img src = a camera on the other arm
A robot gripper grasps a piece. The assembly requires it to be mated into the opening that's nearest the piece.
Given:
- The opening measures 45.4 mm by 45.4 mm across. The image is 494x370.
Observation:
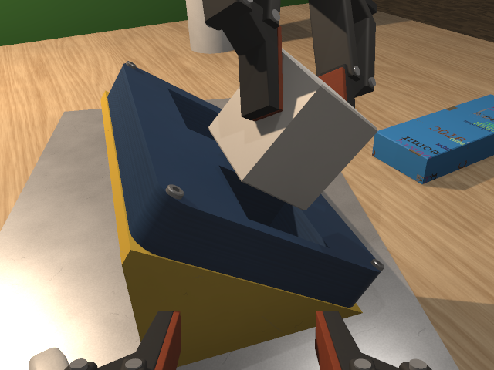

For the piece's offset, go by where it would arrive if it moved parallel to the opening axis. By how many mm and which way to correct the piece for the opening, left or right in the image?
15.0 mm right

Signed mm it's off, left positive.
15.0 mm

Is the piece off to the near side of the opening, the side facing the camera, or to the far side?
near

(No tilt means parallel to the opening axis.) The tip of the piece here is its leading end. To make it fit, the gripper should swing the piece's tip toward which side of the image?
Right

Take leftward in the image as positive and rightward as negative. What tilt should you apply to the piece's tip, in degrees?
-7°
